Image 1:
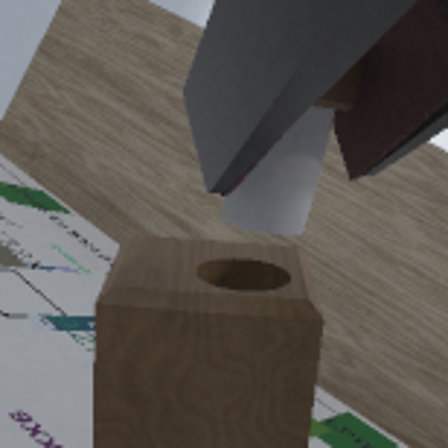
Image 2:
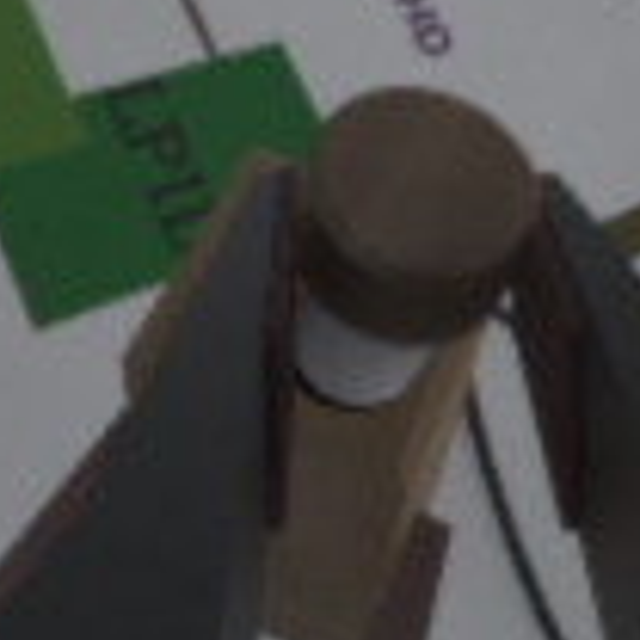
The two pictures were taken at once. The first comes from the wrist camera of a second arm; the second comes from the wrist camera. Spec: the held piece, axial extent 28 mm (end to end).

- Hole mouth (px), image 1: [243, 274]
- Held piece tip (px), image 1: [262, 224]
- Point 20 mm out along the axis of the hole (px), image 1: [254, 139]
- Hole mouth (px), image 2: [349, 343]
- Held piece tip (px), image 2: [356, 345]
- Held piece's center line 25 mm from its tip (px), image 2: [419, 197]
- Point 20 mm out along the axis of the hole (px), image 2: [365, 243]
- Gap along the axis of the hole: 0.009 m
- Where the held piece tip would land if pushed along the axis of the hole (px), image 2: [349, 385]
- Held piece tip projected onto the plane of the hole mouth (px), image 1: [256, 284]

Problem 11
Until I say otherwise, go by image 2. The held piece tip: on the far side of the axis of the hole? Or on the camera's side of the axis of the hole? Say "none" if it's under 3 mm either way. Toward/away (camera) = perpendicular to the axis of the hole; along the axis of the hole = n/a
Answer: Camera's side

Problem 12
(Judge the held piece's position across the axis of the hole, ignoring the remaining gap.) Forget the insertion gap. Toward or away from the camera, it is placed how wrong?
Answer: Too much toward the camera

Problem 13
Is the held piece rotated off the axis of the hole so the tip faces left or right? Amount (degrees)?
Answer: Left, 7°

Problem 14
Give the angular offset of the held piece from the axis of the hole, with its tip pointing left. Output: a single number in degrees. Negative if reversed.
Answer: +7

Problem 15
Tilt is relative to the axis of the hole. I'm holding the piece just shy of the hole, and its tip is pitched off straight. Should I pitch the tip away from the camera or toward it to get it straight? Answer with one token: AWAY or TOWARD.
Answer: AWAY

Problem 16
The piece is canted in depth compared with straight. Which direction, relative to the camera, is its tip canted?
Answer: Toward the camera

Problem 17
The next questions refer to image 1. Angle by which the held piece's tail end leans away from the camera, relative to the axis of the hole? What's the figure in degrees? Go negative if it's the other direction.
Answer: +6

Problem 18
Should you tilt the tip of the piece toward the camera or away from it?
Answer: away
